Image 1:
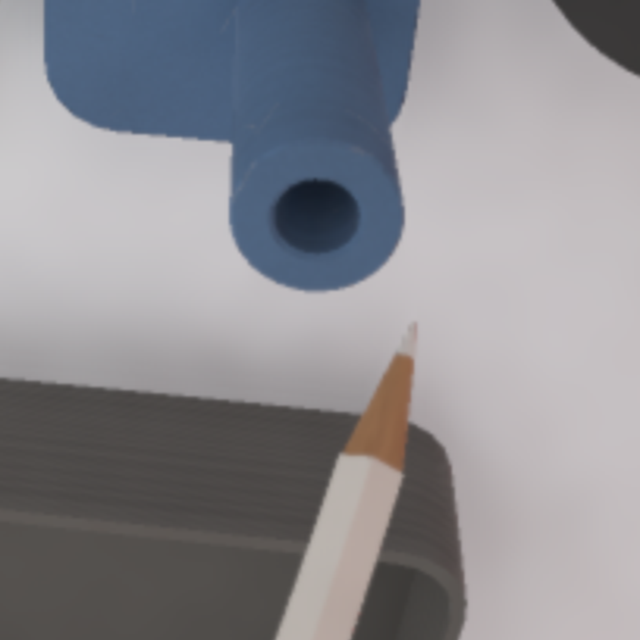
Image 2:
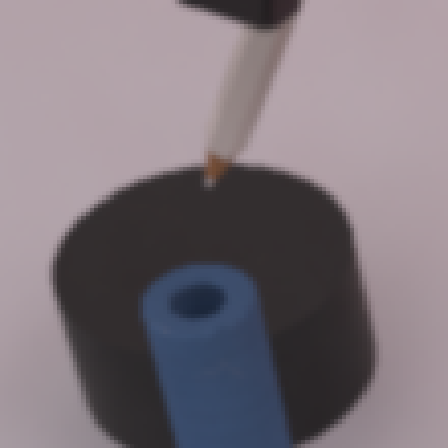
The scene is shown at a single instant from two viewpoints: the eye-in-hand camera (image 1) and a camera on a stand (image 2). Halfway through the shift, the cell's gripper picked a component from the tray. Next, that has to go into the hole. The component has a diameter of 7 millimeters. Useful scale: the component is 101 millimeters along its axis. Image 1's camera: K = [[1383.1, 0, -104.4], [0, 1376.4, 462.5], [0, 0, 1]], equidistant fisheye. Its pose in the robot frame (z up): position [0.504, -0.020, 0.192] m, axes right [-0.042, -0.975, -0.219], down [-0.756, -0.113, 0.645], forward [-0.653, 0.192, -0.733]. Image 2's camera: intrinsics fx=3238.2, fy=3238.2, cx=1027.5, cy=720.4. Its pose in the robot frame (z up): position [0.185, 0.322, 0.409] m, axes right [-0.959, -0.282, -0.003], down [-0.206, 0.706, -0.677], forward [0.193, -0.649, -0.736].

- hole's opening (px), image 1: (317, 219)
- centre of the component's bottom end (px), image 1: (414, 323)
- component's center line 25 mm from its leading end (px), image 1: (339, 563)
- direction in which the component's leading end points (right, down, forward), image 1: [0.39, -0.88, 0.26]
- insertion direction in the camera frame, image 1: [0.22, -0.64, 0.73]
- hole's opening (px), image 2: (198, 298)
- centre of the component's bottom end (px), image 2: (207, 185)
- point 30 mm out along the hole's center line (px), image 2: (162, 150)
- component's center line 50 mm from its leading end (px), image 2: (265, 33)
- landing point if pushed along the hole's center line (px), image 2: (226, 264)
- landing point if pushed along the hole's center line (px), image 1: (401, 234)
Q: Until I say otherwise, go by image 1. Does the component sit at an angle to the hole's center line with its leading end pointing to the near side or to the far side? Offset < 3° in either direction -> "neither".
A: near side
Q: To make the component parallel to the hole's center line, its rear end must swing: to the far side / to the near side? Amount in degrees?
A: near side, 26°
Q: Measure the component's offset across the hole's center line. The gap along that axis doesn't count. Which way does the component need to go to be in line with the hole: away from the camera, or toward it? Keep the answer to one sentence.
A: It needs to go toward the camera.
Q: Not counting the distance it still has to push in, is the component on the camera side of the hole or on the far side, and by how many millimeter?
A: On the far side, 2.8 mm.
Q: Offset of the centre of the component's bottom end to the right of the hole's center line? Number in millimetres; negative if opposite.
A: +8.7
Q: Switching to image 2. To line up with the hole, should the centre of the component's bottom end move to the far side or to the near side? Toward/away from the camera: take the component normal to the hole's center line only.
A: near side
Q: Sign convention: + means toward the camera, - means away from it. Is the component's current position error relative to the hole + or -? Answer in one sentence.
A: The error is -.
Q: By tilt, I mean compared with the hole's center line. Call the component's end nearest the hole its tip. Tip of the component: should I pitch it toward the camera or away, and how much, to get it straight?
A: Toward, 29°
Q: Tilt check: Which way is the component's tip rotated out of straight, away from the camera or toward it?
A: The tip is rotated 29° away from the camera.
